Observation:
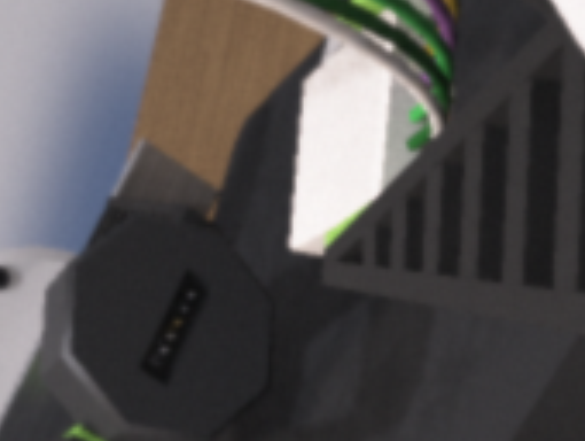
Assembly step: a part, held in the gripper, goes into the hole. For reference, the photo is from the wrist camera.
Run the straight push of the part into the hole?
Not yet. Tilt the part's tail end 3 deg right and 6 deg up in the image, pivoting on its leading end. Roll it 23 deg clockwise, as seen from its tail end. Move the part 4.3 mm right and 2.2 mm down in the image. Then guide it straight in.
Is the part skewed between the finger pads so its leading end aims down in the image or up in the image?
up
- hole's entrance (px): (177, 326)
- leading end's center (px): (318, 169)
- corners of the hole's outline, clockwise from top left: (187, 267), (216, 286), (167, 386), (137, 368)
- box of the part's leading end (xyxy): [289, 78, 346, 257]
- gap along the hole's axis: 60.6 mm
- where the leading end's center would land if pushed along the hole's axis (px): (150, 309)
